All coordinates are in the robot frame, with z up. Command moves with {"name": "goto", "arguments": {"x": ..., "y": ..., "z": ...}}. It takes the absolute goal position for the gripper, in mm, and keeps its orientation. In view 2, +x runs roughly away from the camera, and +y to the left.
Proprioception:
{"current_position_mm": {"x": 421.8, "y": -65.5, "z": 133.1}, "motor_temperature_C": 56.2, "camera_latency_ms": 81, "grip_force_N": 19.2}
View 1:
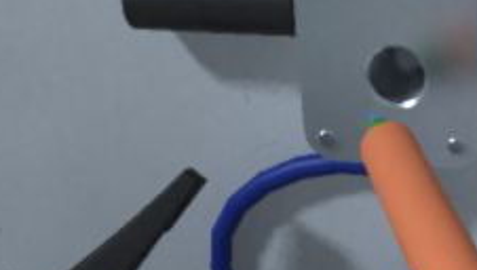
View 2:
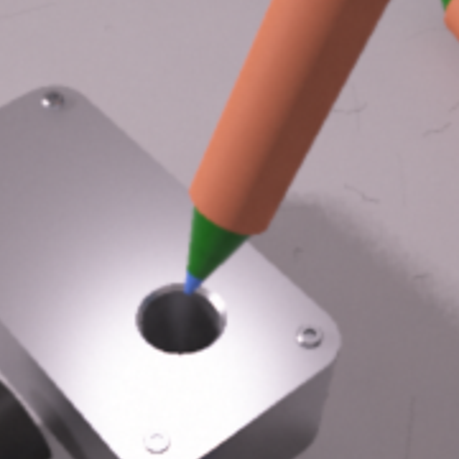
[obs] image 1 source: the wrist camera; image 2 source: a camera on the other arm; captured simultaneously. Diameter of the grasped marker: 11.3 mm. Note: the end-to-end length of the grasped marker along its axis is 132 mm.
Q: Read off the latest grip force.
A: 19.2 N
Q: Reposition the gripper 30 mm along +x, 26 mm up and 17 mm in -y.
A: {"name": "goto", "arguments": {"x": 451.8, "y": -82.5, "z": 159.1}}
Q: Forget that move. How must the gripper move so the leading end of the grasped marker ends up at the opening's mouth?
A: {"name": "goto", "arguments": {"x": 426.5, "y": -63.8, "z": 121.1}}
